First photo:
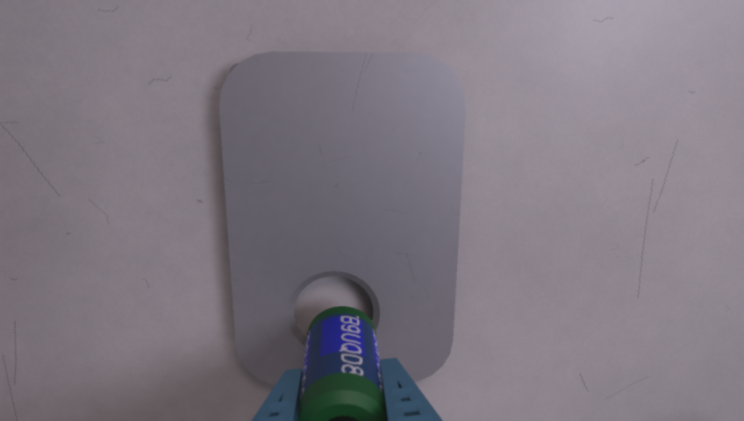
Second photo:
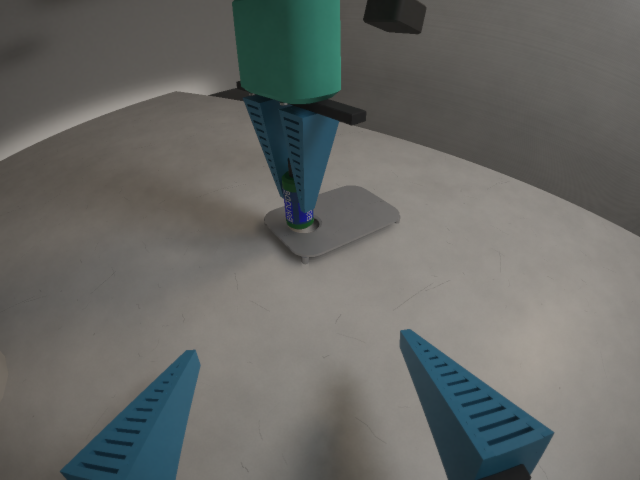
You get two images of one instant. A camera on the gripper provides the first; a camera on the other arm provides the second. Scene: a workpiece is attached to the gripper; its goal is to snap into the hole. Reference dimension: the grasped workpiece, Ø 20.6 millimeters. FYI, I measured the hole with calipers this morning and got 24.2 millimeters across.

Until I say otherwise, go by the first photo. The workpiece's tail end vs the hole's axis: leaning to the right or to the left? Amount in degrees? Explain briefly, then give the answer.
Leading end at [341, 333]
30 mm back along its center line: [342, 400]
If it were straight, that would be at [339, 394]
The difference has a component of 2.7 px to the right
At about 4.1 px/mm, that's 2.7 / 4.1 = 0.7 mm
Its tail end leans asin(0.7 / 30) = 1° that way, so its leading end points to the left
Answer: 1 deg right

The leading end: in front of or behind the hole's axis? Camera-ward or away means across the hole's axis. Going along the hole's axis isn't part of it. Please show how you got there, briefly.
The first photo: leading end at [341, 333], hole at [333, 314]
The second photo: leading end at [300, 222], hole at [303, 222]
Let g be the gap along the axis, d the offset away from the first photo's camera, and s the offset to the right in the first photo
s ≈ 2.5 mm
In the first photo it looks 5.4 mm out along the axis: 0.45 g + 0.89 d - 0.02 s = 5.4
In the second photo it looks 0.2 mm out along the axis: 0.83 g - 0.27 d - 0.49 s = 0.2
Solving: g = 3.2 mm, d = 4.5 mm
Answer: behind

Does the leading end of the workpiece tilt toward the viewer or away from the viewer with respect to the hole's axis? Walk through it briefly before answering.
Leading end at [341, 333]
30 mm back along its center line: [342, 400]
If it were straight, that would be at [339, 394]
The difference has a component of 6.3 px away from the viewer
At about 3.56 px/mm, that's 6.3 / 3.56 = 1.8 mm
Its tail end leans asin(1.8 / 30) = 3° that way, so its leading end points toward the viewer
Answer: toward
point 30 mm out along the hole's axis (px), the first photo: [330, 370]
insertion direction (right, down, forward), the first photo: [-0.05, -0.26, 0.96]
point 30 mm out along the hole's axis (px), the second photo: [303, 188]
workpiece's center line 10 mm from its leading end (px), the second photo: [299, 211]
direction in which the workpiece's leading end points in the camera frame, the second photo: [0.03, 0.76, 0.65]
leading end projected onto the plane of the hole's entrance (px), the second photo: [300, 226]
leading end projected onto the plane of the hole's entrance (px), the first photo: [341, 327]
